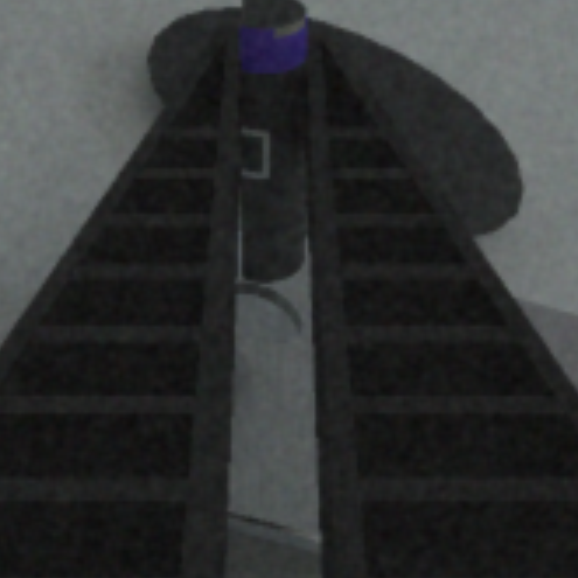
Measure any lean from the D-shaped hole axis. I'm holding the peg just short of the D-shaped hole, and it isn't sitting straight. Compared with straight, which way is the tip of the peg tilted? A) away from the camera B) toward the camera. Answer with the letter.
A

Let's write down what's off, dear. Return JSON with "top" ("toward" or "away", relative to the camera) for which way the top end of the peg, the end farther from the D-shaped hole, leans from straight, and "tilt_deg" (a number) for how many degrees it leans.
{"top": "toward", "tilt_deg": 5.9}

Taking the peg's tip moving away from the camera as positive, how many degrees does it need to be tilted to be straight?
-5.9°

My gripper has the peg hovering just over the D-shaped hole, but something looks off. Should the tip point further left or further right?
Further left.

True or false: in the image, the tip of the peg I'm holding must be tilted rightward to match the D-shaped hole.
False

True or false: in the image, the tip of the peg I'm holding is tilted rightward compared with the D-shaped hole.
True

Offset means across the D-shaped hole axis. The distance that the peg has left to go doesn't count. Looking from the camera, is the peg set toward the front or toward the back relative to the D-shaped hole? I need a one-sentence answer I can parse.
It is set toward the front.

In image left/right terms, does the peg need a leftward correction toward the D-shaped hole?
No

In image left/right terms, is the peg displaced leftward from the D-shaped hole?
Yes
